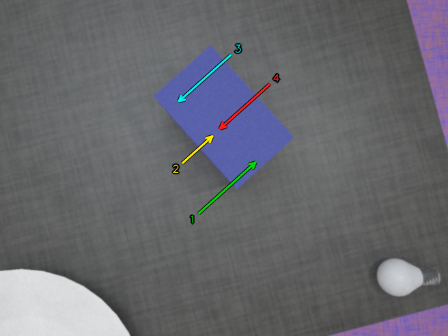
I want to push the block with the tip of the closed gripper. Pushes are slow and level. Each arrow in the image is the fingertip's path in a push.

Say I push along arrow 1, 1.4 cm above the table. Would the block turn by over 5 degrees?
Yes
